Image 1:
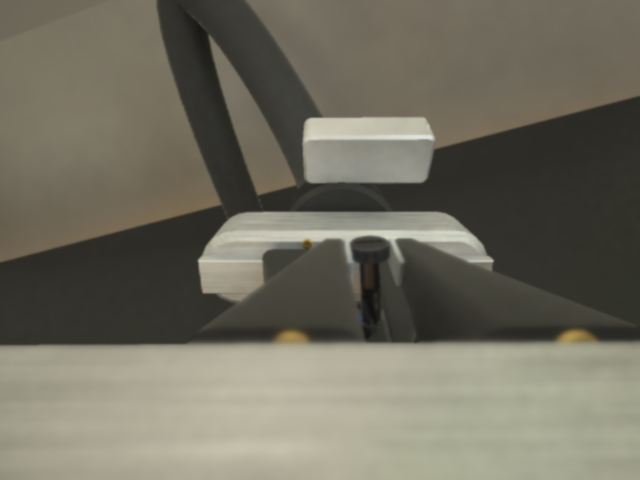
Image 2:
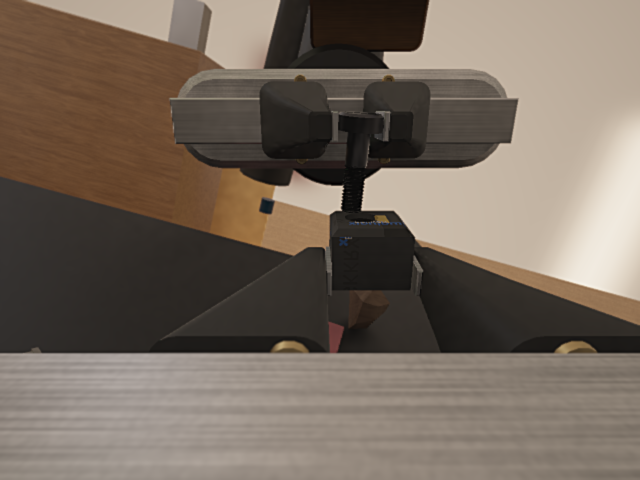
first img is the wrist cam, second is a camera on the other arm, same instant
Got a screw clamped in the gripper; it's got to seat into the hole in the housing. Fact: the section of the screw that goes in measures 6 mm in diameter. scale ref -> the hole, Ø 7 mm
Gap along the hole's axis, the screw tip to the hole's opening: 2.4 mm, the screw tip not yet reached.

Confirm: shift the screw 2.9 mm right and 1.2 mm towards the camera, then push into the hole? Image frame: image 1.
Not yet. That move goes the wrong way. Tilt the screw's rear end 4° right and 4° towards the camera, pivoting on its leading end. Move the screw 2.9 mm left and 1.2 mm towards the camera. Then slide it straight in.
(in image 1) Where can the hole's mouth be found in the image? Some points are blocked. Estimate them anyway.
(361, 329)
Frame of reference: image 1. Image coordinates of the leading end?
(371, 321)
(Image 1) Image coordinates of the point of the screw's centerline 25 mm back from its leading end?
(369, 242)
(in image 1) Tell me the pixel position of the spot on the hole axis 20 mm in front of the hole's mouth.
(363, 270)
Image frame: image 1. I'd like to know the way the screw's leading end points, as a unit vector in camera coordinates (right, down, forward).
[0.07, 0.94, 0.33]
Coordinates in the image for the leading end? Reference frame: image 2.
(351, 209)
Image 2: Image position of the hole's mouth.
(361, 217)
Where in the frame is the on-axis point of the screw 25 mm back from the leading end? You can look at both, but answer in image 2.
(361, 114)
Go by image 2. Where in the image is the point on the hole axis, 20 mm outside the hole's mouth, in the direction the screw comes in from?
(364, 143)
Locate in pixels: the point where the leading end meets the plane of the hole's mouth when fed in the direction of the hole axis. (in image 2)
(350, 218)
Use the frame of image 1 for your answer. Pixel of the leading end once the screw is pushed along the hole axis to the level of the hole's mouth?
(370, 327)
